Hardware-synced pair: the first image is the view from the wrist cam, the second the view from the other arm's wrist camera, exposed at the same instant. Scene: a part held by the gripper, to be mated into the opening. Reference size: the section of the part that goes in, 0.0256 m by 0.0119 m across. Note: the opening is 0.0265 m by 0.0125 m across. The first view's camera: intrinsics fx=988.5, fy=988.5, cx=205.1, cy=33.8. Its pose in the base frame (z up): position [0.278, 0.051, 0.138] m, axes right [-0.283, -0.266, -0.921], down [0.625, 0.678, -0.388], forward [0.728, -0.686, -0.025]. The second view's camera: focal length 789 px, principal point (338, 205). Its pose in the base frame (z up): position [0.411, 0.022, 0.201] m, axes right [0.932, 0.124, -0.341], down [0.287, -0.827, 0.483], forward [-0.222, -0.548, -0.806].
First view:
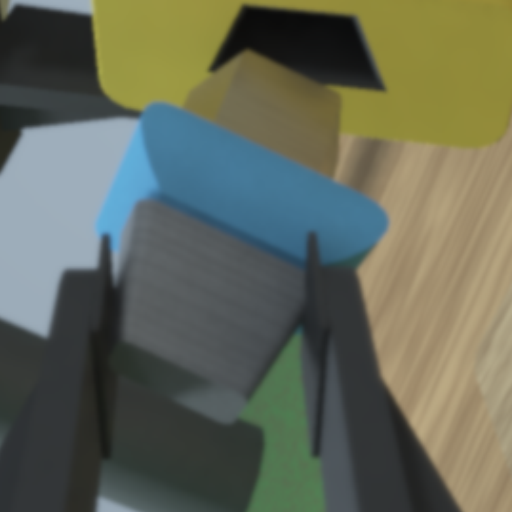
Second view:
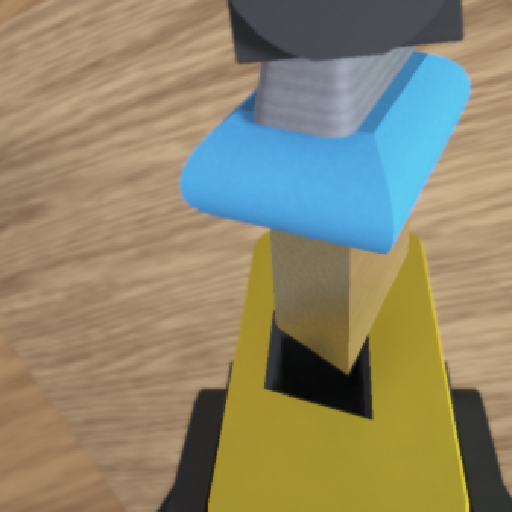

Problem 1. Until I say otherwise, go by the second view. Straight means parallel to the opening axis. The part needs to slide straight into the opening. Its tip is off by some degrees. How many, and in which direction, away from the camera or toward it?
5 degrees, away from the camera.

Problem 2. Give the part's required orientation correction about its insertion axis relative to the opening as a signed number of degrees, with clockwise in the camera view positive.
-20°

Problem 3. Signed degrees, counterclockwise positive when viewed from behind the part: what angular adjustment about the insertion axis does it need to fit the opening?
+20

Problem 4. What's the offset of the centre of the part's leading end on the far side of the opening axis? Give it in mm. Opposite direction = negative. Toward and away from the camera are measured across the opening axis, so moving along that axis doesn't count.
-1.5
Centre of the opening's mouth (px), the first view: (297, 46)
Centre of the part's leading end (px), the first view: (279, 96)
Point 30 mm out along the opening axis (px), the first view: (270, 181)
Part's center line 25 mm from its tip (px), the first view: (237, 214)
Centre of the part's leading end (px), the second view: (339, 302)
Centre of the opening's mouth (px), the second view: (319, 346)
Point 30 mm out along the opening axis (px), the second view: (316, 159)
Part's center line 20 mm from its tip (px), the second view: (339, 179)
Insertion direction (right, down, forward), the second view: [0.00, 0.87, 0.49]
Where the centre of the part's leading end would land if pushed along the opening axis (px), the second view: (339, 353)
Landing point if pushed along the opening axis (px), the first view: (287, 60)

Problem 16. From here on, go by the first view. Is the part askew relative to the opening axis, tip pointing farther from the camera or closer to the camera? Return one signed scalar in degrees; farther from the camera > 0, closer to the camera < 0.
-1
